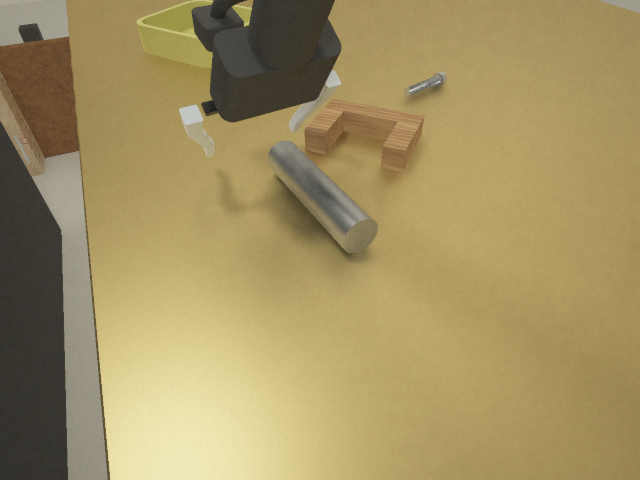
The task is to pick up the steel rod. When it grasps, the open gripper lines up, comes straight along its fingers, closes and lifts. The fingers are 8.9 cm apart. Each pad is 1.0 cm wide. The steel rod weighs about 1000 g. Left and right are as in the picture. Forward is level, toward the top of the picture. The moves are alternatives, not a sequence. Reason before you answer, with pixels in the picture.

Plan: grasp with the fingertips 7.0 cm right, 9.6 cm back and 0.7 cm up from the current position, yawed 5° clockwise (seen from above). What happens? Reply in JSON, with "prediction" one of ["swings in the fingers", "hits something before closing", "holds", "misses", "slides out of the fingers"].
Open fingertips: (271, 201) and (362, 174)
Their height above the table: 2.9 cm
Way in: clear.
The fingers overlap it by 1.0 cm from their tips.
They meet a corner or a slope.
That's too steep for friction to hold.
Answer: {"prediction": "slides out of the fingers"}

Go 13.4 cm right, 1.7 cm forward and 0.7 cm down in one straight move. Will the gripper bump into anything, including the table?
Path of the gripper's tip: (252, 139) to (378, 136)
Height above the table: 2.2 cm to 1.5 cm
After 0.7 cm, a finger hits the U-shaped block at (307, 126).
Answer: Yes
